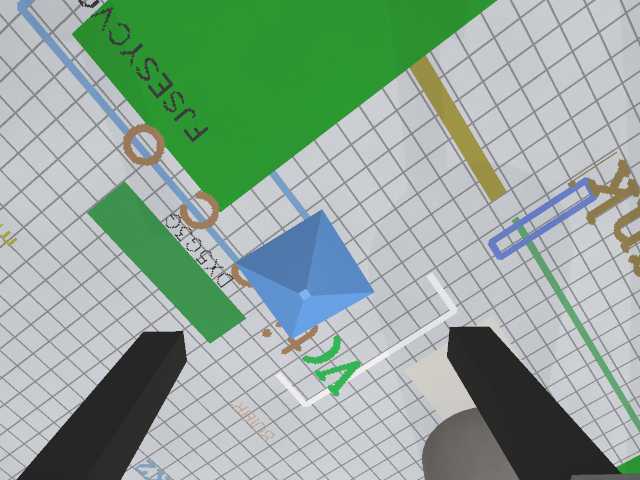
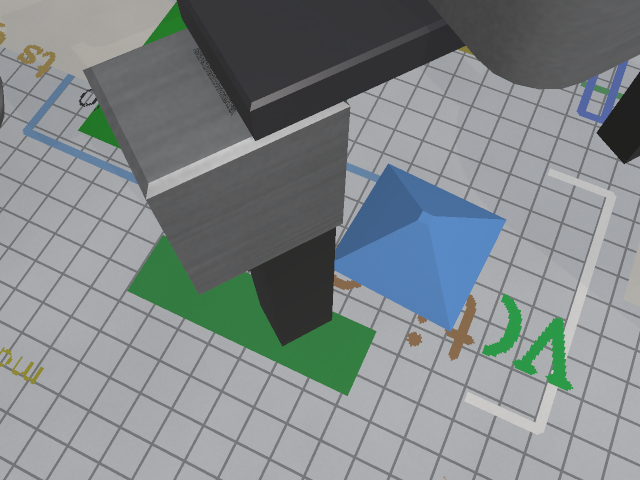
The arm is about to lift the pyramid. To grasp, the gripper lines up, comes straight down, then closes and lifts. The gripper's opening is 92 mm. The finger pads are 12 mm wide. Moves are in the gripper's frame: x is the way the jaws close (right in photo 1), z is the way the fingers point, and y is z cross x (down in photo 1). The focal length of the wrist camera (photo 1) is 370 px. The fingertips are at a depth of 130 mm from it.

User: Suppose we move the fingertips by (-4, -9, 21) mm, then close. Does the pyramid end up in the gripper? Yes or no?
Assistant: No

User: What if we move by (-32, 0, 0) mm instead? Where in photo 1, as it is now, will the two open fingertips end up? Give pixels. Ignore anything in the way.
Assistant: (94, 346) and (357, 342)

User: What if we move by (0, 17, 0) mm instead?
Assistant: (191, 387) and (443, 382)

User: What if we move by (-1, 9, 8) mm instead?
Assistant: (193, 352) and (435, 348)

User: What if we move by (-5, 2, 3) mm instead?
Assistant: (176, 345) and (430, 341)
